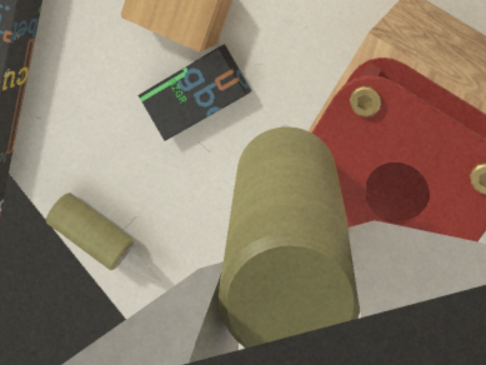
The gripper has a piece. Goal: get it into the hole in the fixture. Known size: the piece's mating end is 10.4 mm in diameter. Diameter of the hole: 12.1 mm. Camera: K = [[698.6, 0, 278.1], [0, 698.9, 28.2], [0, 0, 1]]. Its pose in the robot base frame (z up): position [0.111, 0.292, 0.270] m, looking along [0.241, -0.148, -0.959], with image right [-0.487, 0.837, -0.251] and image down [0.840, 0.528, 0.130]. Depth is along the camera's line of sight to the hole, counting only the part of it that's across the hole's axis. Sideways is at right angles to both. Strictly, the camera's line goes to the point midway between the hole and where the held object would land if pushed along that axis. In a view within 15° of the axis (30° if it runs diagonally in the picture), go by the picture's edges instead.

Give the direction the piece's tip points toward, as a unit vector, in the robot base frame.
[0.07, -0.25, -0.97]

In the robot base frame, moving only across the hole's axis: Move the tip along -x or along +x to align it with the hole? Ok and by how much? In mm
1.1 mm -x

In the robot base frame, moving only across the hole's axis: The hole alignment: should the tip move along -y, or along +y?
+y

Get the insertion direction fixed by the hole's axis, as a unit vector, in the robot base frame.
[0.00, 0.00, -1.00]

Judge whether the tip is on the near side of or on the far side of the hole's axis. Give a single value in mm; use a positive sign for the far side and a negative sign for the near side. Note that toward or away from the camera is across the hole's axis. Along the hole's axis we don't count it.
-0.7

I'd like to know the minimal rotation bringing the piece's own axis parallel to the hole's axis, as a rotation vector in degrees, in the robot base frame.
[14, 4, 0]

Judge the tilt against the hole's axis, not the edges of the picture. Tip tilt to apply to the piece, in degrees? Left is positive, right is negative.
-15°

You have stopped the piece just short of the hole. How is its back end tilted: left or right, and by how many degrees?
Right, 15°

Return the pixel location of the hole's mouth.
[396, 193]

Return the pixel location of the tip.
[285, 129]

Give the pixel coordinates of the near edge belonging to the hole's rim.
[411, 166]

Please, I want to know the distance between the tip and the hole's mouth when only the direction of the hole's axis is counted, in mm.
1.3

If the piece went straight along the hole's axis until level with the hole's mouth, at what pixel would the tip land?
[287, 127]

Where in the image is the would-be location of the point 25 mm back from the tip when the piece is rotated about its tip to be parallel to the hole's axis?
[247, 172]
